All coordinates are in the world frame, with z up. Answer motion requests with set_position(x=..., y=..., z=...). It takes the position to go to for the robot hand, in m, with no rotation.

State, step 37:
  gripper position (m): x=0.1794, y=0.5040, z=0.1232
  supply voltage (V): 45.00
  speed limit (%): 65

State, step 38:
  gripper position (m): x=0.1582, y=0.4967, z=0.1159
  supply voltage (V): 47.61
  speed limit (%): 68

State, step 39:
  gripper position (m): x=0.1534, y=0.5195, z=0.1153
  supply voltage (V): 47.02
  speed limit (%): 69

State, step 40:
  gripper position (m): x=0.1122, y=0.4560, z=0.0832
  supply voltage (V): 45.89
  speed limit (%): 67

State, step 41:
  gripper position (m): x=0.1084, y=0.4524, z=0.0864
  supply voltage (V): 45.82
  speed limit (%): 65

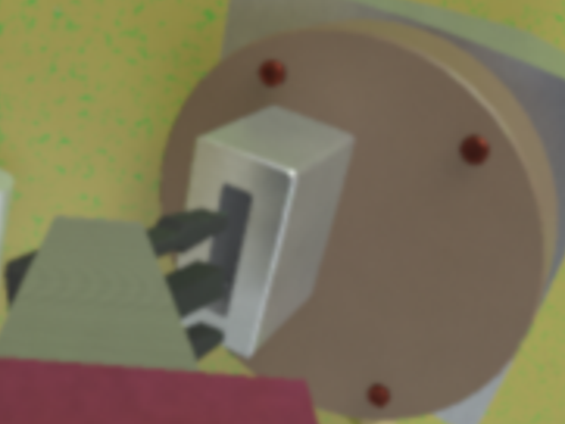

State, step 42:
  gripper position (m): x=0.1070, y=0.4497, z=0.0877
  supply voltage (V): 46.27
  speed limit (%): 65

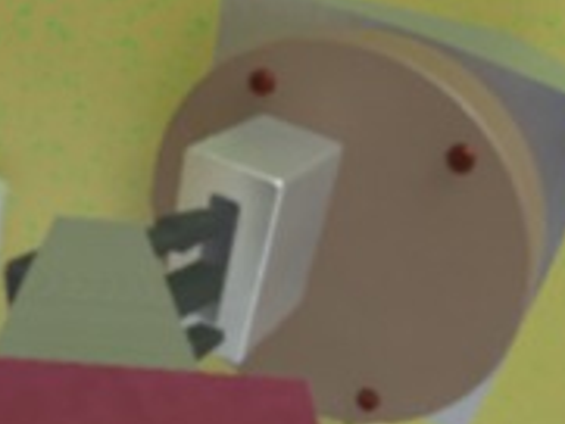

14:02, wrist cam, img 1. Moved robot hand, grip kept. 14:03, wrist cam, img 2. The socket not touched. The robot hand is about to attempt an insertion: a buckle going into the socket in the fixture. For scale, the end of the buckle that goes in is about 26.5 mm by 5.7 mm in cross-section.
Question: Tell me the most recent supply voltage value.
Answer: 46.27 V
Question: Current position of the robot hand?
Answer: x=0.1070, y=0.4497, z=0.0877
